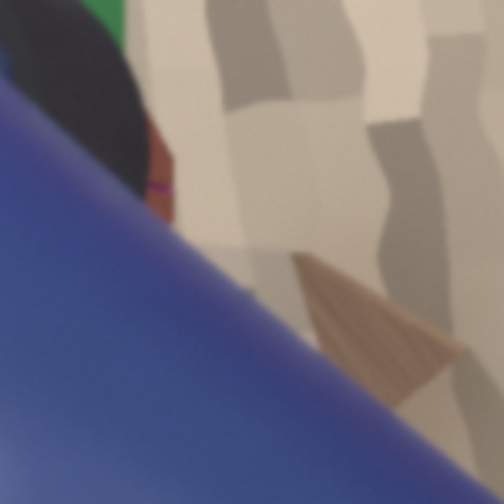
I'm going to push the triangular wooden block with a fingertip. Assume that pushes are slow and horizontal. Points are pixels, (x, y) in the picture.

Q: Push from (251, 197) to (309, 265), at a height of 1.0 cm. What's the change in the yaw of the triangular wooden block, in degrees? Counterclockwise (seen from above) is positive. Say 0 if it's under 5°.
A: 0
